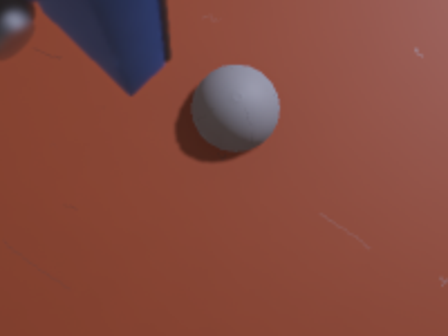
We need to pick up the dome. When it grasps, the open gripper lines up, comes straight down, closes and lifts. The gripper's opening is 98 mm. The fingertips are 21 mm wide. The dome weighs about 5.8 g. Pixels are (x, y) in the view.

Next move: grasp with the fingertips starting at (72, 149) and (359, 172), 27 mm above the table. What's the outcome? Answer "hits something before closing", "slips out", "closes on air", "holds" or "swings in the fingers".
closes on air
